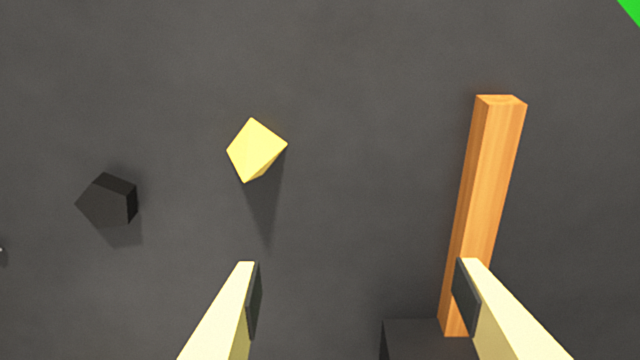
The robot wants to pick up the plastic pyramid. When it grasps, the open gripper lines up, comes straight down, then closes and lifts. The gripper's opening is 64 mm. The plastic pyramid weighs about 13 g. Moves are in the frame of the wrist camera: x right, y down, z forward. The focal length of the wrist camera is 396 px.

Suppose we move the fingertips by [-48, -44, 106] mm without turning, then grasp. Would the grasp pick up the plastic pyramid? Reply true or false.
true
